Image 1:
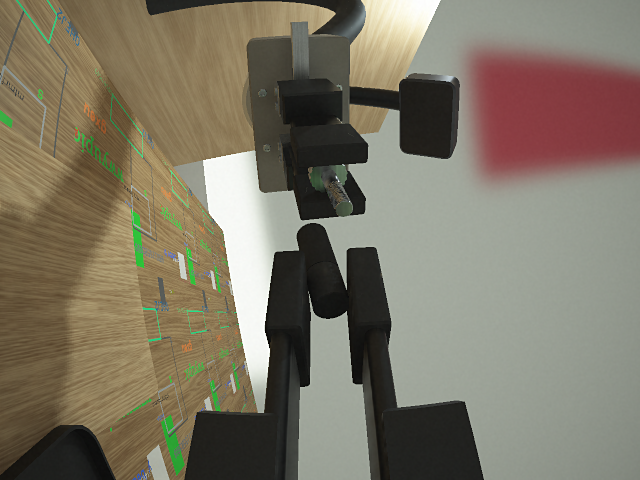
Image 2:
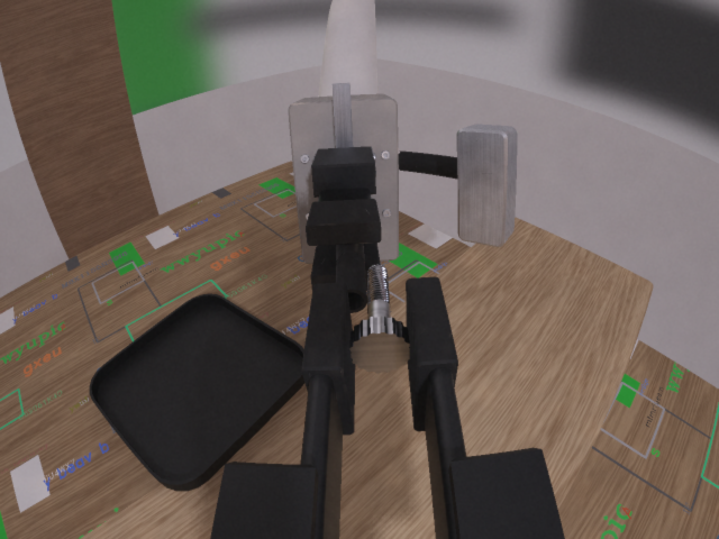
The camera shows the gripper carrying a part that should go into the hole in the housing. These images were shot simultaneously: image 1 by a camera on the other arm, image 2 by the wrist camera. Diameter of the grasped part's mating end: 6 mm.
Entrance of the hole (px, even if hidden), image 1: (311, 235)
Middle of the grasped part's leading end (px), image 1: (344, 209)
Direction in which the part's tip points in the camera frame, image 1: [0.17, 0.55, -0.82]
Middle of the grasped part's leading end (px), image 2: (377, 272)
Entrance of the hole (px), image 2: (351, 301)
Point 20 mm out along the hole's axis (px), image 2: (352, 351)
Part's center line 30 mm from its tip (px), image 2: (380, 351)
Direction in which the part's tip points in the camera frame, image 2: [0.01, -0.60, 0.80]
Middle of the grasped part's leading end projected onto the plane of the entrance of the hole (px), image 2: (377, 271)
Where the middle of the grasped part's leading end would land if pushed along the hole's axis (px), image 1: (344, 209)

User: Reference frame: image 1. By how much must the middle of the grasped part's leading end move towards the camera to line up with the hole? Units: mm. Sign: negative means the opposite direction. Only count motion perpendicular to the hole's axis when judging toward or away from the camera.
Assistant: -5.1

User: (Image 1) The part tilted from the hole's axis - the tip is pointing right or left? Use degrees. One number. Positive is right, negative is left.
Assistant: 0

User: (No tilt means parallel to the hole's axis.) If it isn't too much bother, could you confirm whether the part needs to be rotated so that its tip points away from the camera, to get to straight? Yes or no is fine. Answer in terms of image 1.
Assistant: Yes

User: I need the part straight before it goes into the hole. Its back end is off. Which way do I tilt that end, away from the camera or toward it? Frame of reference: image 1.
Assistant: Toward the camera.

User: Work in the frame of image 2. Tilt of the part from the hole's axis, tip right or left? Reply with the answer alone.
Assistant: Right

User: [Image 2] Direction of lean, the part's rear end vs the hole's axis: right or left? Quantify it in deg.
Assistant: Left, 2°

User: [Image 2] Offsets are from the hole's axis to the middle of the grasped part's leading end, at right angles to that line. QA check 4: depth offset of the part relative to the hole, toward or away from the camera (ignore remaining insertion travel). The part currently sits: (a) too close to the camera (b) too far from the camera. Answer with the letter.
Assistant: a
